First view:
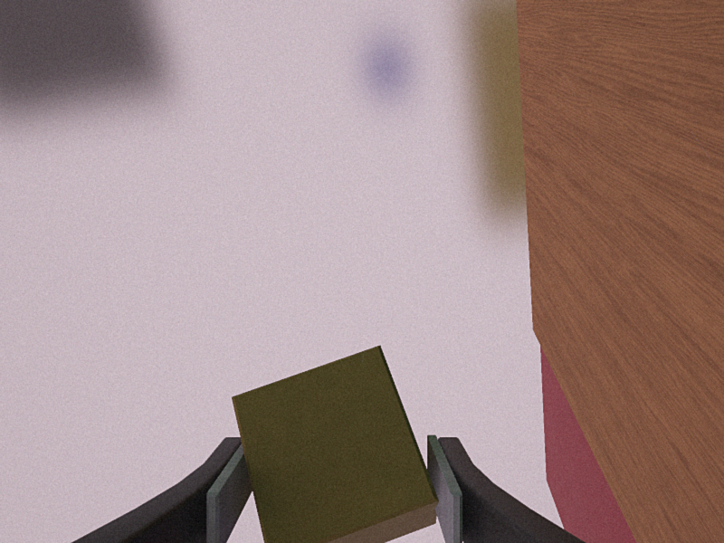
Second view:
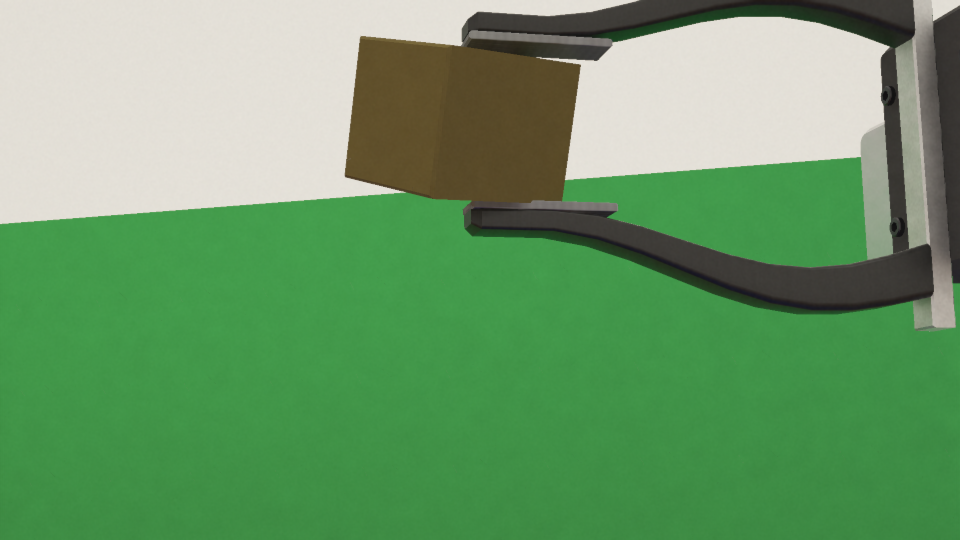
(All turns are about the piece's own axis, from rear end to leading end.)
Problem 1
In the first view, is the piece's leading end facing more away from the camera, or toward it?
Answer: Away
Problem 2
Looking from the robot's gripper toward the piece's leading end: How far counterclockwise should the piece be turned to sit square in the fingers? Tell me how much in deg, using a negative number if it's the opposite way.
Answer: -18
